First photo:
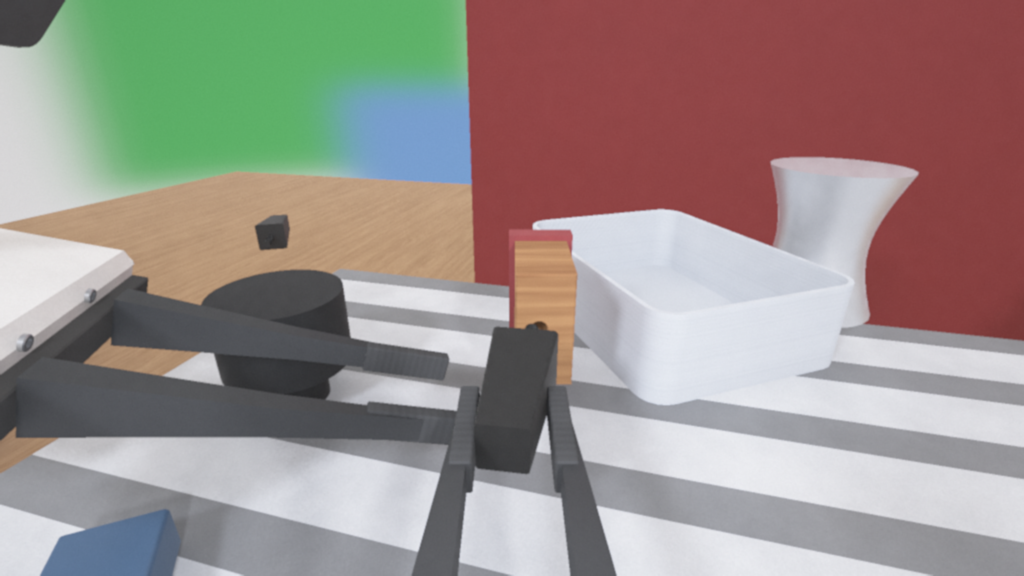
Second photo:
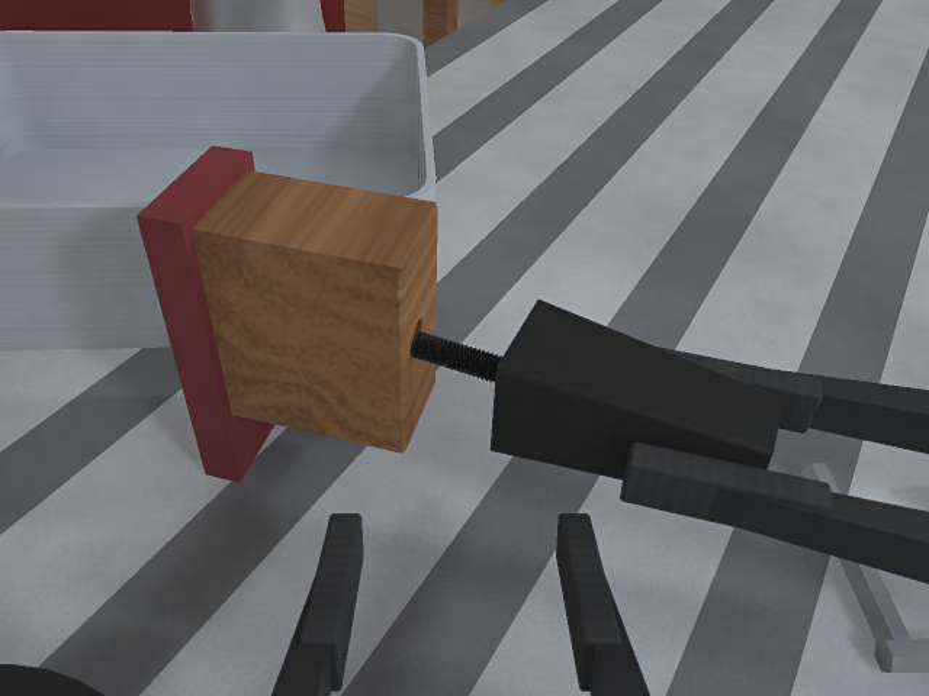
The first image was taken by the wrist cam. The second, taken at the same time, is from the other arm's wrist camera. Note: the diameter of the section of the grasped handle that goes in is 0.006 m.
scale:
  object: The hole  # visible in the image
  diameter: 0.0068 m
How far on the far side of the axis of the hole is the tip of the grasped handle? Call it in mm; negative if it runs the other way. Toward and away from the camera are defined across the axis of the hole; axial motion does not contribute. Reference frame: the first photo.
0

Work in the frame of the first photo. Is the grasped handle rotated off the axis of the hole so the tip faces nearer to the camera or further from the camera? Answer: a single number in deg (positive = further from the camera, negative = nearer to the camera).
1
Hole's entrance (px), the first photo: (539, 329)
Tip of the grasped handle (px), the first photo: (531, 329)
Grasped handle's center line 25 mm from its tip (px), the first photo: (524, 361)
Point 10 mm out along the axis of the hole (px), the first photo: (540, 341)
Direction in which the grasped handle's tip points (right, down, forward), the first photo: [0.15, -0.38, 0.91]
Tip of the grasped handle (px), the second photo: (416, 344)
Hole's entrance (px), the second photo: (417, 334)
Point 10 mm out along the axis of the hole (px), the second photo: (463, 344)
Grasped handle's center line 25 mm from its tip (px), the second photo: (527, 378)
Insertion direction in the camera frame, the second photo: [-0.96, -0.20, 0.18]
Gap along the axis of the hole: 1 mm
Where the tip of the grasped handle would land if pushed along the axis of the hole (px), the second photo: (413, 343)
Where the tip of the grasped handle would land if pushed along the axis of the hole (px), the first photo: (531, 328)
